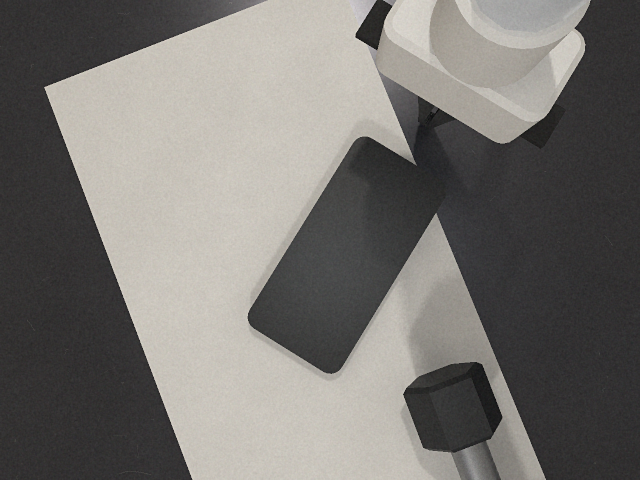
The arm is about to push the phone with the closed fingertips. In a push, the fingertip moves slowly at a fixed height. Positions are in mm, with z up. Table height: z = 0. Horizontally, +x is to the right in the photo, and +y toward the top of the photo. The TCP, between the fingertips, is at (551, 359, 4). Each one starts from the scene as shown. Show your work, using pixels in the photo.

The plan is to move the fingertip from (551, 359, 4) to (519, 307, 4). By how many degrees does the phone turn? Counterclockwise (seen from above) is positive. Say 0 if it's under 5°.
Center of mass: (347, 253)
Path: (426, 122) to (381, 195)
Looking along the push, its line passes 1 mm right of the center of mass.
That leaves almost no lever to turn it.
Answer: 0

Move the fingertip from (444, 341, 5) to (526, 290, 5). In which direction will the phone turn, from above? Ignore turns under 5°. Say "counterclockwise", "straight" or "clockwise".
Center of mass: (347, 253)
Path: (272, 146) to (391, 219)
Looking along the push, its line passes 36 mm left of the center of mass.
Pushing on the left turns it clockwise.
Answer: clockwise

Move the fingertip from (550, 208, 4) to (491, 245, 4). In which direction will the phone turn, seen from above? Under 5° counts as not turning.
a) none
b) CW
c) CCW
Center of mass: (347, 253)
Path: (427, 338) to (340, 284)
Looking along the push, its line passes 21 mm left of the center of mass.
Pushing on the left turns it clockwise.
Answer: b

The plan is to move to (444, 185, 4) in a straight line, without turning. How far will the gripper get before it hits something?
Path of the gripper's tip: (426, 122) to (271, 372)
Height above the table: 4 mm to 4 mm
After 28 mm, a finger hits the phone at (400, 156).
Answer: About 28 mm

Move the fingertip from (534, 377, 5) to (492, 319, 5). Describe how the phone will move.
Center of mass: (347, 253)
Path: (401, 95) to (341, 177)
Looking along the push, its line passes 34 mm right of the center of mass.
Pushing on the right turns it counterclockwise.
Answer: It slides, and turns counterclockwise by about 10° (seen from above).

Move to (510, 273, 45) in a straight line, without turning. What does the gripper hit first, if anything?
Path of the gripper's tip: (426, 122) to (373, 240)
Height above the table: 4 mm to 45 mm
Nothing is in the way.
Answer: Nothing

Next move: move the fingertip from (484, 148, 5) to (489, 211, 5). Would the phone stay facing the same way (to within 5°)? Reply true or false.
Center of mass: (347, 253)
Path: (331, 428) to (338, 335)
Looking along the push, its line passes 2 mm left of the center of mass.
That leaves almost no lever to turn it.
Answer: true

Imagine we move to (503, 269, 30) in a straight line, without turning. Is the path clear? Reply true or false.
Path of the gripper's tip: (426, 122) to (360, 248)
Height above the table: 4 mm to 30 mm
Nothing is in the way.
Answer: true
